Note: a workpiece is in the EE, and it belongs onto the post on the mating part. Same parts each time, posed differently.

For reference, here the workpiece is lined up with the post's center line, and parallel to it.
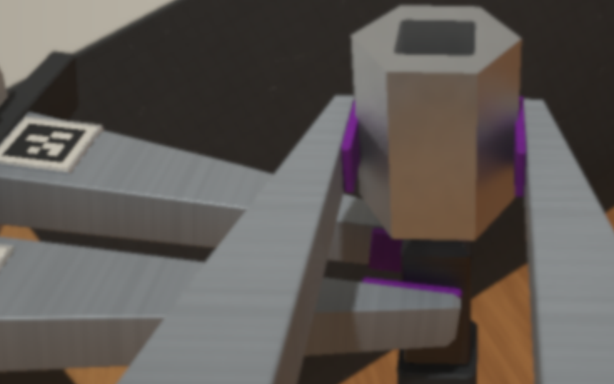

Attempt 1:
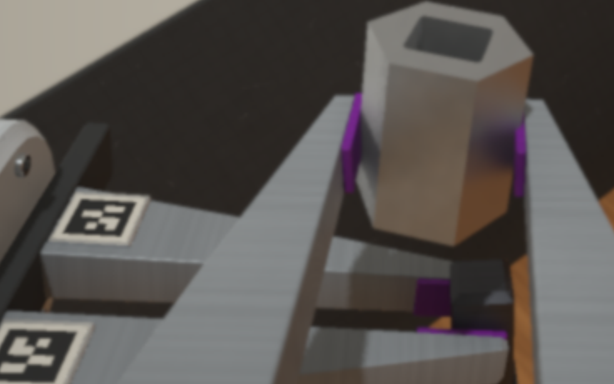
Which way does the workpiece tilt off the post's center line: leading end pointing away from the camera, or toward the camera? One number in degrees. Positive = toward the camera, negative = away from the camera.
0
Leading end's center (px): [430, 196]
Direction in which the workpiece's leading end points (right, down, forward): [-0.12, 0.89, 0.44]
